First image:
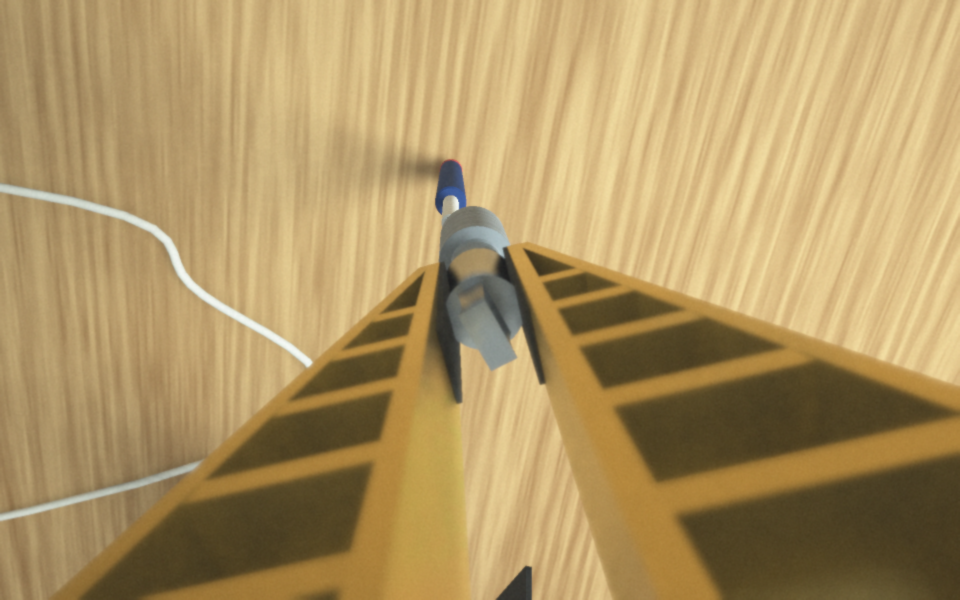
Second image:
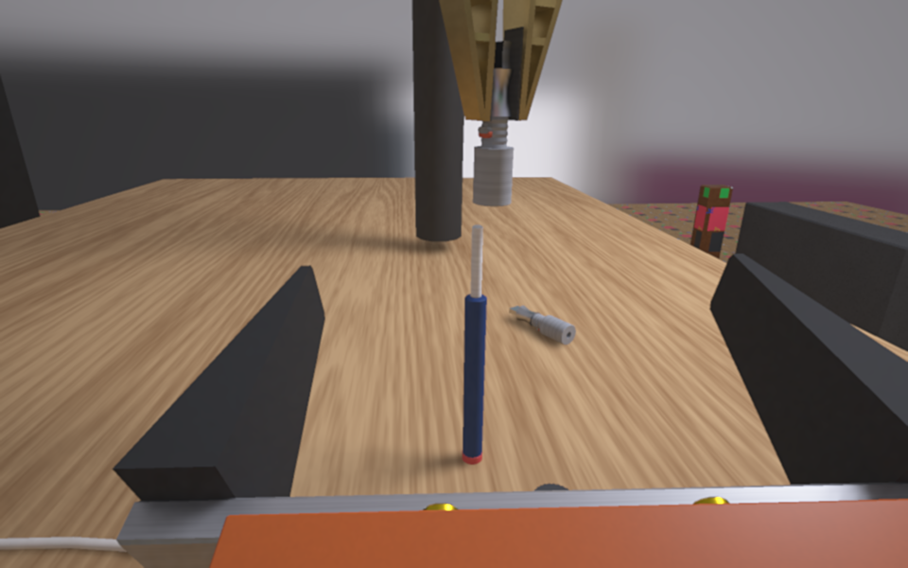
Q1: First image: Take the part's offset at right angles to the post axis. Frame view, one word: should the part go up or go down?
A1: up
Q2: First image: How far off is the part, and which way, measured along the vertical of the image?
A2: 2 mm toward the bottom
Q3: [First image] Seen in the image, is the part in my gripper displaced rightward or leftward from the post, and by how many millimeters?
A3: Rightward, 6 mm
